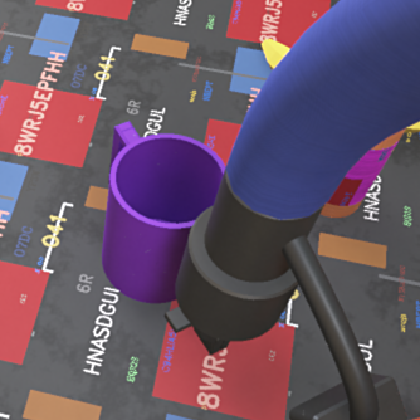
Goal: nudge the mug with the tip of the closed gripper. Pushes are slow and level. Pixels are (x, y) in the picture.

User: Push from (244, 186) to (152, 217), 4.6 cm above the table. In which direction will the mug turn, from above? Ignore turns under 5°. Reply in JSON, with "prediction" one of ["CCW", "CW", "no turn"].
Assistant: {"prediction": "no turn"}
